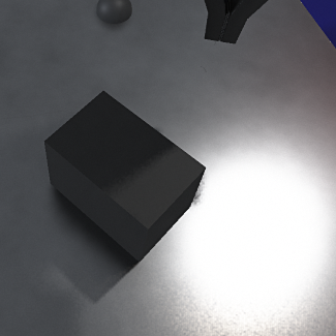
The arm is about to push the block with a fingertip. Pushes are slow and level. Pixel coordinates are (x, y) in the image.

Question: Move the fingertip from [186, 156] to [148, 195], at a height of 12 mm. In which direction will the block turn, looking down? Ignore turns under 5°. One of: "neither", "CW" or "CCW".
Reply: CW
